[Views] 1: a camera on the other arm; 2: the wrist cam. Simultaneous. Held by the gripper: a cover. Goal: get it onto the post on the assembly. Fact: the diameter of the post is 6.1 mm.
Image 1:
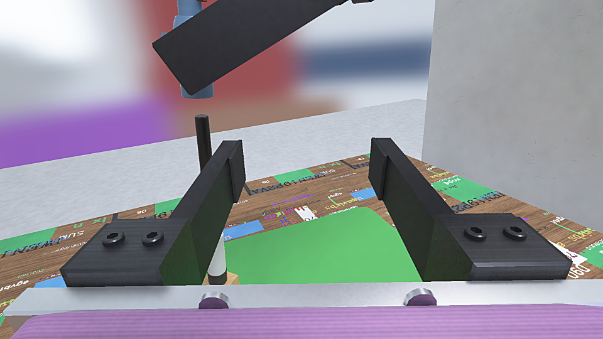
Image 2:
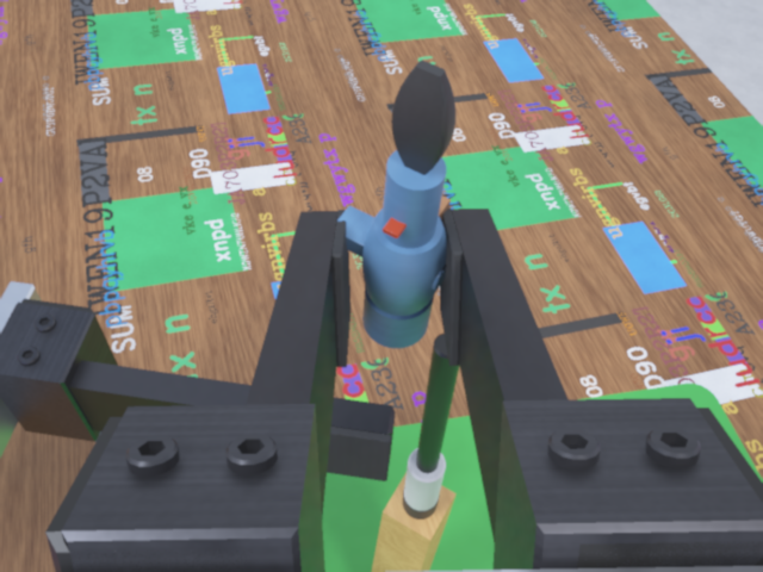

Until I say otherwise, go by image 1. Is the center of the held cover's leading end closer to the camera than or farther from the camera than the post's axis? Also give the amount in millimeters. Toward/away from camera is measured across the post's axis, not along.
11 mm closer
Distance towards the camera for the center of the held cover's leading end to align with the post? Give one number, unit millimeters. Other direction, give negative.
-11
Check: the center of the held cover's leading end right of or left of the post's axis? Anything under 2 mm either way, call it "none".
none
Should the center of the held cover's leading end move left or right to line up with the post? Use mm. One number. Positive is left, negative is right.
-1
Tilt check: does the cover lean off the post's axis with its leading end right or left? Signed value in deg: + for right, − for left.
-1
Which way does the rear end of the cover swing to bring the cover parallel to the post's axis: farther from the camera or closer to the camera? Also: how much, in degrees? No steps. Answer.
2° closer
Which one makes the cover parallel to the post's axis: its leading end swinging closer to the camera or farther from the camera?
farther
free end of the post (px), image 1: [201, 115]
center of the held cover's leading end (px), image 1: [197, 96]
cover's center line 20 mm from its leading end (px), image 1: [193, 41]
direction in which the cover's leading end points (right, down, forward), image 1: [-0.04, 0.92, 0.39]
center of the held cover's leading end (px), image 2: [395, 320]
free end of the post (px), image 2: [448, 344]
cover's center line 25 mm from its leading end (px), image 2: [406, 239]
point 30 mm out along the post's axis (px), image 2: [465, 254]
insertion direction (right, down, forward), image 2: [-0.02, 0.56, 0.83]
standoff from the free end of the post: 11 mm
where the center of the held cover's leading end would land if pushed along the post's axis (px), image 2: [393, 349]
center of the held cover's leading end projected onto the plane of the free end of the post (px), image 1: [200, 122]
